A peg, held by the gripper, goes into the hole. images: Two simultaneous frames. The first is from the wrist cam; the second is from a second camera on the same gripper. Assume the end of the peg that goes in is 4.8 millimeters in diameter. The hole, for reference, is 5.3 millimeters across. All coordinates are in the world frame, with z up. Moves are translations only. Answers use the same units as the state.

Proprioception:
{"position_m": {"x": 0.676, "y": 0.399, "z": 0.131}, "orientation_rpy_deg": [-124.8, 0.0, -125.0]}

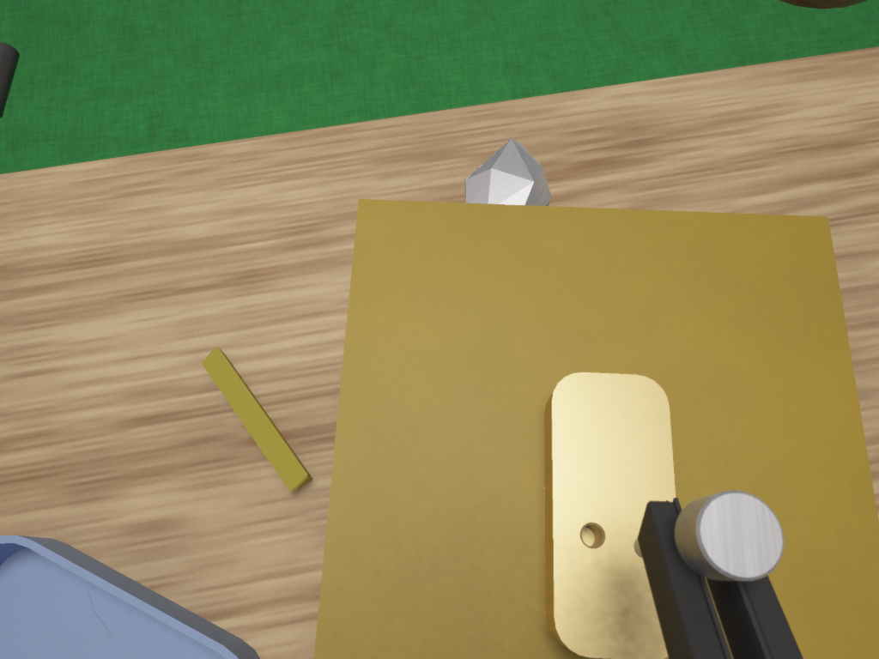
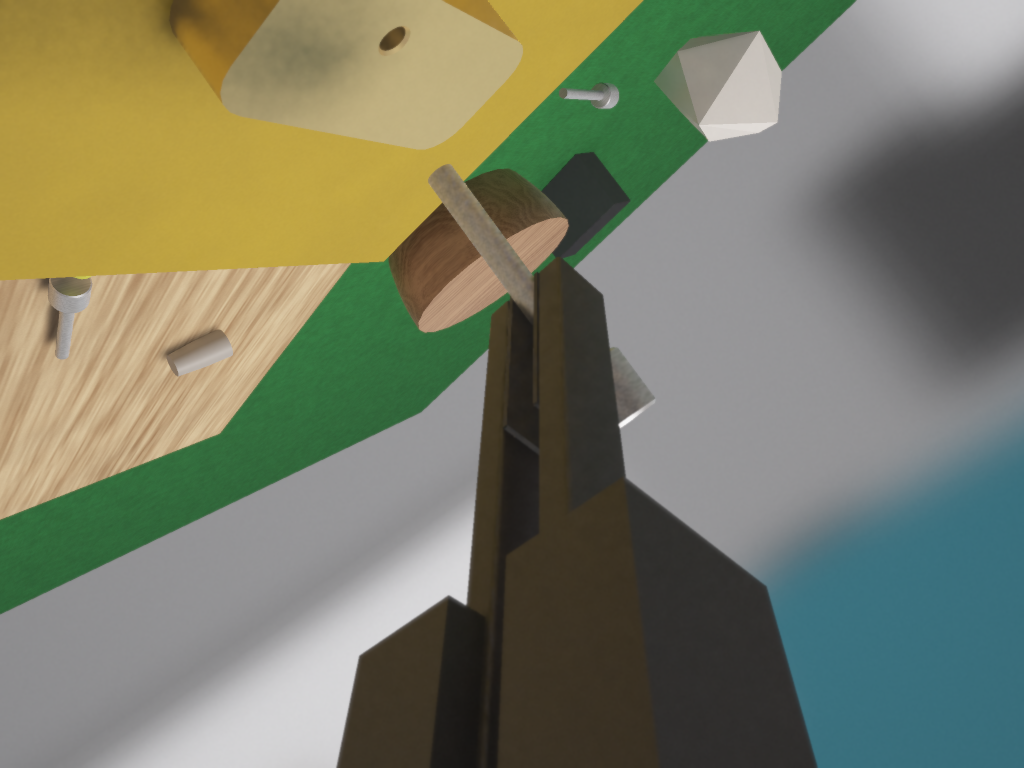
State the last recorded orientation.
[-124.8, 0.0, -125.0]
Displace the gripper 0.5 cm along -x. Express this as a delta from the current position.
{"x": -0.005, "y": 0.000, "z": 0.000}
